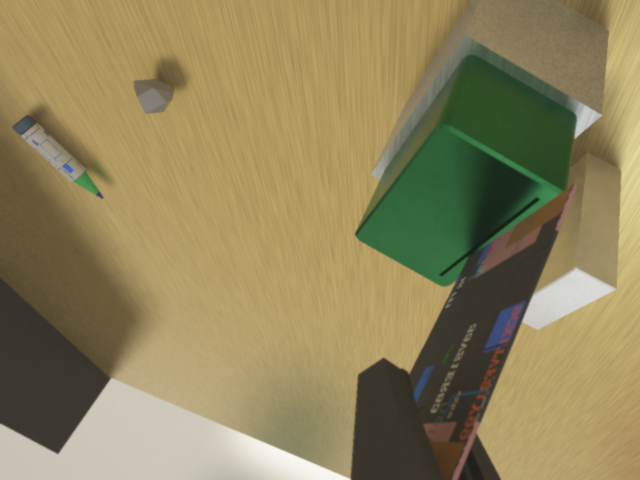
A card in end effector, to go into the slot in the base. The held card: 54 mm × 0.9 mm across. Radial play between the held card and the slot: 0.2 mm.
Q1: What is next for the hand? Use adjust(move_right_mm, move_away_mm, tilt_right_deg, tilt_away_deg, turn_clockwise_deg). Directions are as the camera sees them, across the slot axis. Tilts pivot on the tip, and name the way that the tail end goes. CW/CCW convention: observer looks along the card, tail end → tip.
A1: adjust(-7.9, 14.4, 10, -5, 2)

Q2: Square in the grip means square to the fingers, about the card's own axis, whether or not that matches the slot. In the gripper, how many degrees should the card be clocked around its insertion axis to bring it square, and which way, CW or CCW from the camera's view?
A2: 27° CW

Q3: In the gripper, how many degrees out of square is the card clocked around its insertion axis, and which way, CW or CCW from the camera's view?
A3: 27° CCW

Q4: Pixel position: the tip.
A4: (513, 227)

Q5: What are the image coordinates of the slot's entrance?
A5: (482, 242)

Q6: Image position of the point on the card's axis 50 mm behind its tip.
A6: (446, 371)

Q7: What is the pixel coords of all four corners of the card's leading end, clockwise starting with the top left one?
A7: (469, 256), (571, 185), (574, 187), (472, 258)

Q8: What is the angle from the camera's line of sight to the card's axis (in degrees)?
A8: 52 degrees

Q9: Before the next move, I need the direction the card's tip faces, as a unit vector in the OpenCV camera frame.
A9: [0.52, -0.74, 0.43]

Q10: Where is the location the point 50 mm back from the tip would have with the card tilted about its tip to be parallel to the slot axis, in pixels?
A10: (481, 378)

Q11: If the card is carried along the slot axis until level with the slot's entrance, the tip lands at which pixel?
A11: (515, 218)
